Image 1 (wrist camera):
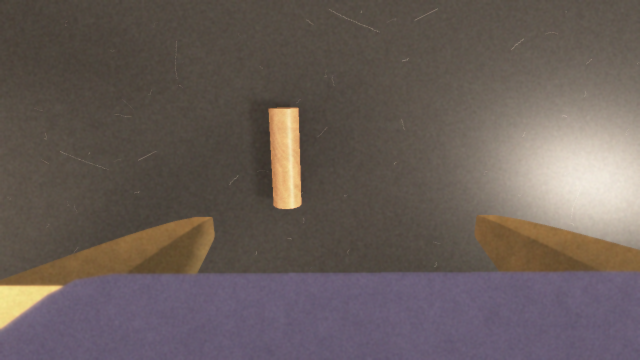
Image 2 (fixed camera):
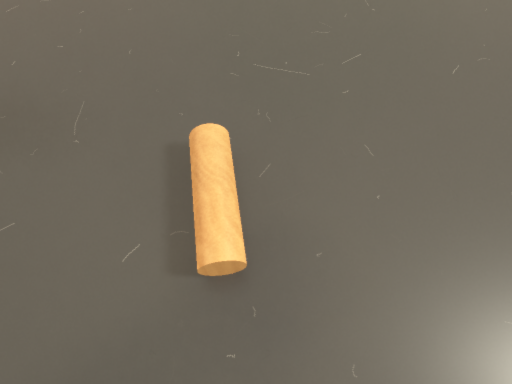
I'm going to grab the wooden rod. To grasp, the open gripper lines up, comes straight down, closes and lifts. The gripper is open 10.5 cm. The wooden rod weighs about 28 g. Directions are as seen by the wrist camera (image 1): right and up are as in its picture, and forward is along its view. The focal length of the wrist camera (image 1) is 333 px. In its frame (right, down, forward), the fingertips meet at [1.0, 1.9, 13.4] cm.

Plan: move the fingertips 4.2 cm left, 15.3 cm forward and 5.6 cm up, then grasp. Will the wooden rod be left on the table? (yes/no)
yes
